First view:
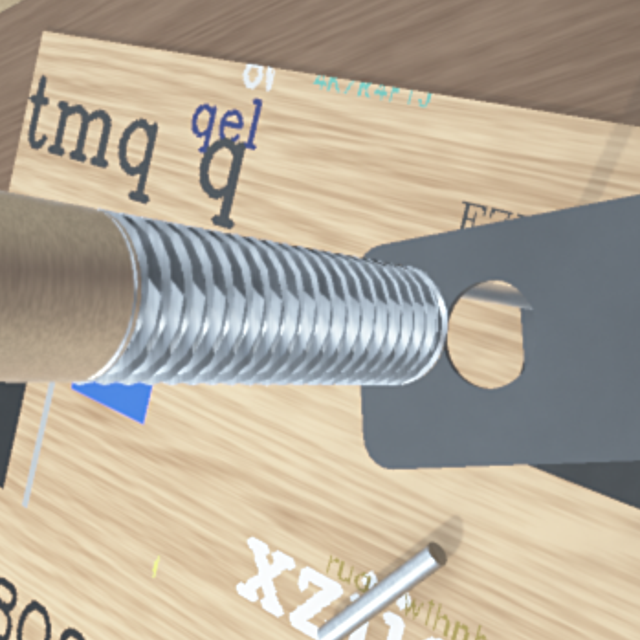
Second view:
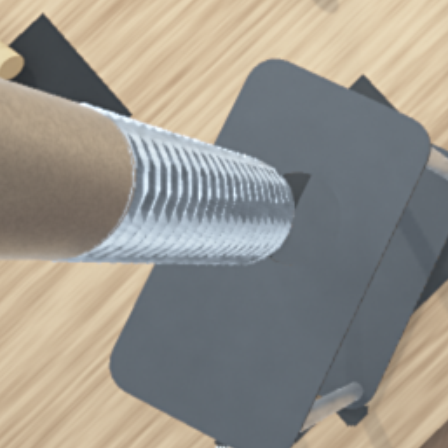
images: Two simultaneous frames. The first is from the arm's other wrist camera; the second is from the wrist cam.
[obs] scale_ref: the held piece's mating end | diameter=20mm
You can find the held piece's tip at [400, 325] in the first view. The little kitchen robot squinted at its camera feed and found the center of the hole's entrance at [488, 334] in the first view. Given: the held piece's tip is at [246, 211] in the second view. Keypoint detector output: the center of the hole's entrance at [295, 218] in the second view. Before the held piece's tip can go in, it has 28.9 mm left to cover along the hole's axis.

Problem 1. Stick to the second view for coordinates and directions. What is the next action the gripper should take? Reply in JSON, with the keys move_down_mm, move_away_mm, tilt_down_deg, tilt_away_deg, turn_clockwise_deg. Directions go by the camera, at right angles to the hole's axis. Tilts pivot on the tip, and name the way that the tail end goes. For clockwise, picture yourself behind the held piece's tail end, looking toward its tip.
{"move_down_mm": -0.1, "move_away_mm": -0.2, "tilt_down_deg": 0, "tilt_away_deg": 0, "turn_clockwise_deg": 0}
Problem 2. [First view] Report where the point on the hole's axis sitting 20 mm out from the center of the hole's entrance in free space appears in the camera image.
[429, 327]
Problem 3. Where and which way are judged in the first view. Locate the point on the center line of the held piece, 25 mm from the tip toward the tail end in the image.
[298, 315]
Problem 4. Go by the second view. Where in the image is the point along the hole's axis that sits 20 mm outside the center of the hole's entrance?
[263, 213]
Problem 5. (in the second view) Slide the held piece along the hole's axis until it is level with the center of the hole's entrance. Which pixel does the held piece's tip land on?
[294, 218]
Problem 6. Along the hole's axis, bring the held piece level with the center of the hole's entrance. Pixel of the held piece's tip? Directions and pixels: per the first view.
[488, 334]
